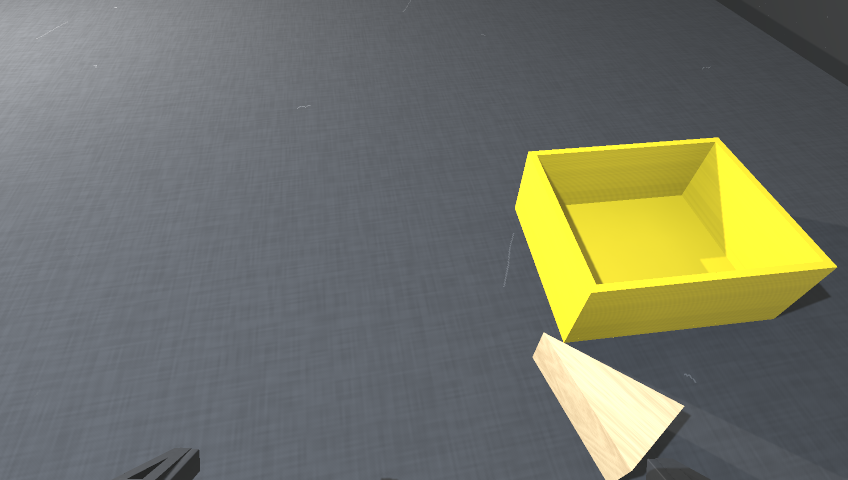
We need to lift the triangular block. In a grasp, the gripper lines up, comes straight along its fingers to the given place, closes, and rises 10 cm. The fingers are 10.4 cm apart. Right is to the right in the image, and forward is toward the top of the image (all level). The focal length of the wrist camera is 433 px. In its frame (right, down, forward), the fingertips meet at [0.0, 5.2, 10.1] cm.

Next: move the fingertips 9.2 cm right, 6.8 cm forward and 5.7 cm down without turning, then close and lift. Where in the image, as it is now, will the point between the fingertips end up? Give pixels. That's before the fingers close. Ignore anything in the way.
[632, 326]

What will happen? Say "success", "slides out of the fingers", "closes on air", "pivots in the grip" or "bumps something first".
closes on air

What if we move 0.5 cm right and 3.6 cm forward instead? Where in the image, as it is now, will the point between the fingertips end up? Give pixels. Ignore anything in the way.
[438, 326]

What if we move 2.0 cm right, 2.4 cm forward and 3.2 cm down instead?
[482, 408]

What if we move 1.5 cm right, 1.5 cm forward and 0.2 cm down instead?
[479, 402]
